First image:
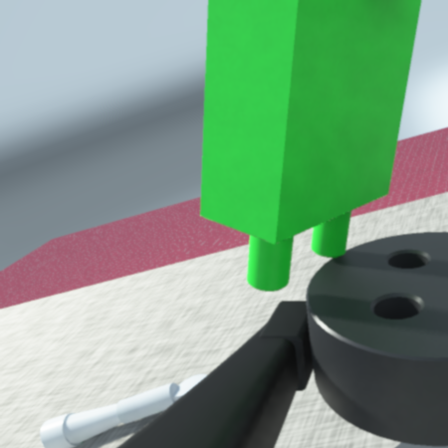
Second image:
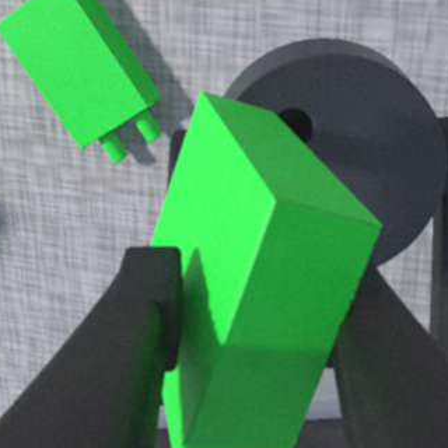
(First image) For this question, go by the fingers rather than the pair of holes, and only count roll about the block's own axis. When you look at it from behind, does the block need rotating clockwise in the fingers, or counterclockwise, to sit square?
counterclockwise

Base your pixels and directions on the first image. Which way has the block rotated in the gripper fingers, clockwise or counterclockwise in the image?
Clockwise

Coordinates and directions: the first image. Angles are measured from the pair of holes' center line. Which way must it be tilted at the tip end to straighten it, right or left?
right

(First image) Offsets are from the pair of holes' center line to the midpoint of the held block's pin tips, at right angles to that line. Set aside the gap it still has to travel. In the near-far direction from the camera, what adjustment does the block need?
Move it nearer the camera.

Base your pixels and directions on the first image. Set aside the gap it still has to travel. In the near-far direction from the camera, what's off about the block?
It's too far from the camera.

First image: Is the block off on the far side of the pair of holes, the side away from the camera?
Yes

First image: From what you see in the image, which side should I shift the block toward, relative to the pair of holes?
The right

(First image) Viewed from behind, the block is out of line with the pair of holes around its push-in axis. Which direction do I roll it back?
Counterclockwise
